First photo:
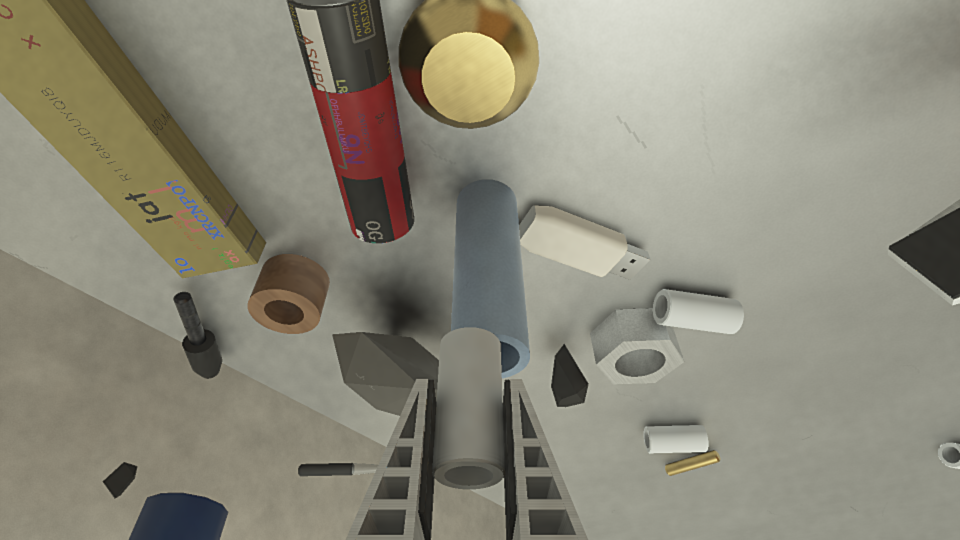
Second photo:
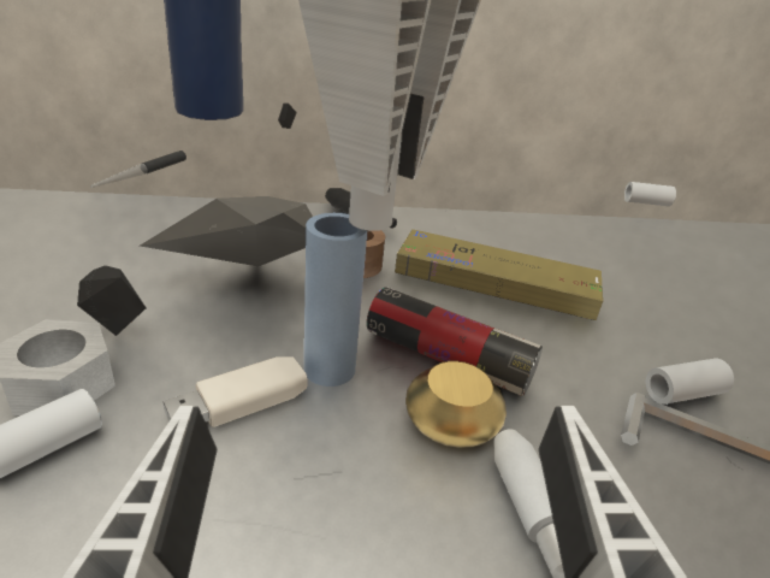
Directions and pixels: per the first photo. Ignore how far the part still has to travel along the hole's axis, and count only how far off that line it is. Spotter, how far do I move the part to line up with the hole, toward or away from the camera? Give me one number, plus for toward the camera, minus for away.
-10.1 mm
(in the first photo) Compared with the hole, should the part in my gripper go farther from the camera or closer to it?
It should go farther from the camera.
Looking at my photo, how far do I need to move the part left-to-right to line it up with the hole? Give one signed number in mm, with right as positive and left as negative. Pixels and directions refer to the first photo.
+4.9 mm
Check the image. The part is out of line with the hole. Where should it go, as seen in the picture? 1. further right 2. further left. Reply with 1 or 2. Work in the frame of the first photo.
1
